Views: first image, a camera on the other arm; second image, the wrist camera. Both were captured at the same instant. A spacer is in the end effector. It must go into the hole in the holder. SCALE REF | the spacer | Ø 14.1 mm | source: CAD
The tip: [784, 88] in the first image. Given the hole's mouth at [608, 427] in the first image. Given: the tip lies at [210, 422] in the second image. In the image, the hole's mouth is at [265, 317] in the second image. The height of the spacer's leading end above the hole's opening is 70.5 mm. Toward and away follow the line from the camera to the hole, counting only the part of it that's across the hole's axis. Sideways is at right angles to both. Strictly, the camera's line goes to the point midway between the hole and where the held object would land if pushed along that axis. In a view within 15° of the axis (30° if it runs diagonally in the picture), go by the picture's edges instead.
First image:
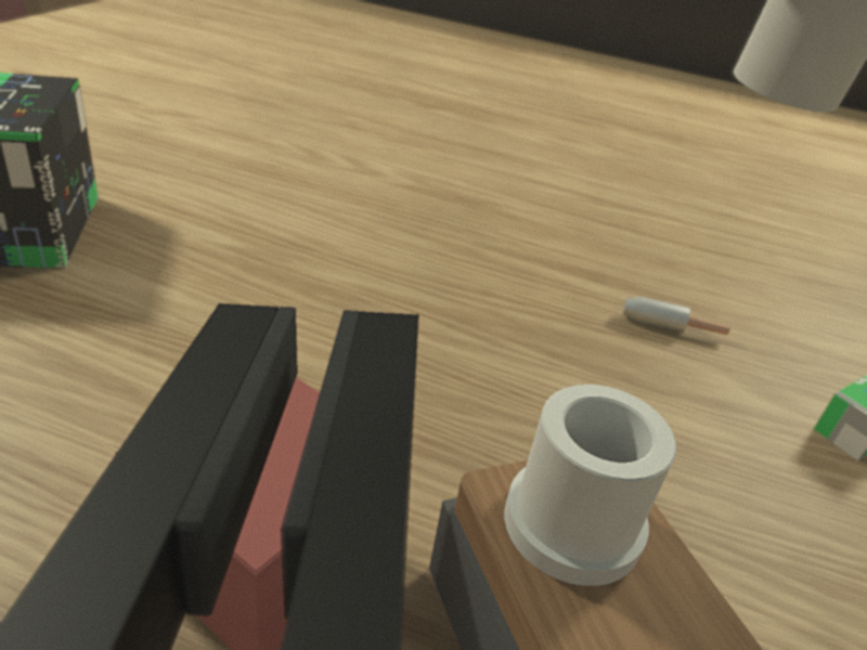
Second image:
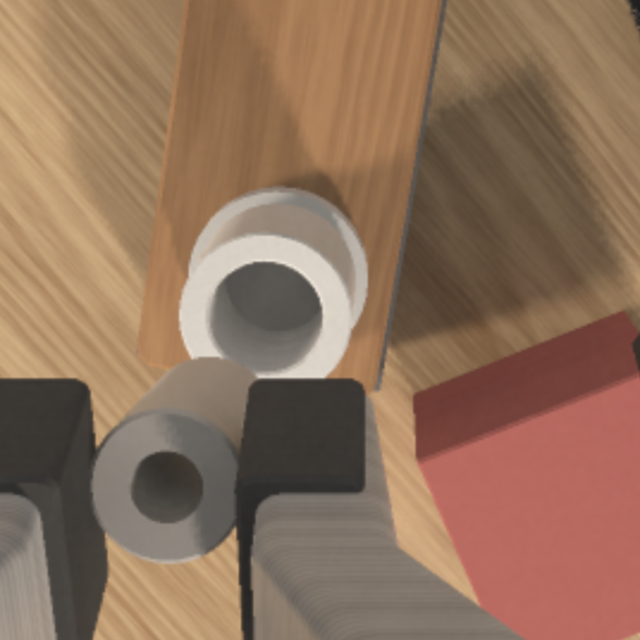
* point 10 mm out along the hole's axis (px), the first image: [622, 390]
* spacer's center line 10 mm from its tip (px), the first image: [826, 11]
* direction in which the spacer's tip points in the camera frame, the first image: [-0.20, 0.74, 0.64]
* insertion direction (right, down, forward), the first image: [-0.12, 0.80, 0.58]
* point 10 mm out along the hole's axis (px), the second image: [259, 334]
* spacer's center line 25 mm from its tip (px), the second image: [166, 486]
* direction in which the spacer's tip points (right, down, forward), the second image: [0.04, -0.07, 1.00]
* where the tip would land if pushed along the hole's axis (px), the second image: [266, 271]
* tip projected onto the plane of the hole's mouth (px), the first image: [633, 453]
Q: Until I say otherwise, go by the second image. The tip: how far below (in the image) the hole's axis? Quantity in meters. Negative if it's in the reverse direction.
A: -0.0074
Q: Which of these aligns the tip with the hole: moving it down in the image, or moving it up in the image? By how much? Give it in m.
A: down, 0.0074 m
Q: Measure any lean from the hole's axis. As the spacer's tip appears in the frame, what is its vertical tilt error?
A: Tip tilted down
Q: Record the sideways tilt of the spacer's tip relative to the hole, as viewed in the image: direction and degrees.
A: Right, 2°
